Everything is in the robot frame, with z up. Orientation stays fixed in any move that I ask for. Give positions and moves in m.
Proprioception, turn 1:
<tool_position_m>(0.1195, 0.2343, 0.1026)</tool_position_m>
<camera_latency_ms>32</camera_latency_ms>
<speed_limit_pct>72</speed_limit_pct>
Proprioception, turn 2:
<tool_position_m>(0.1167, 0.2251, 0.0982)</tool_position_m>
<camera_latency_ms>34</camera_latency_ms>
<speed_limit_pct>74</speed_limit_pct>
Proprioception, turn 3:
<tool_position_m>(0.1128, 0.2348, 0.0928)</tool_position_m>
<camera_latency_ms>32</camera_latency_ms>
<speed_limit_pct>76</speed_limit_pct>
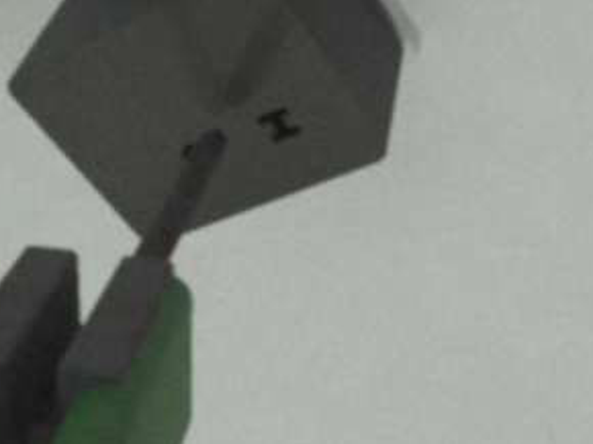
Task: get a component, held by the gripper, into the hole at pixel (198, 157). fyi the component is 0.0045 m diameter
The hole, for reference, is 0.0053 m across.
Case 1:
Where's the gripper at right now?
(0.1128, 0.2348, 0.0928)
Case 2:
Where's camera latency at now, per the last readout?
32 ms
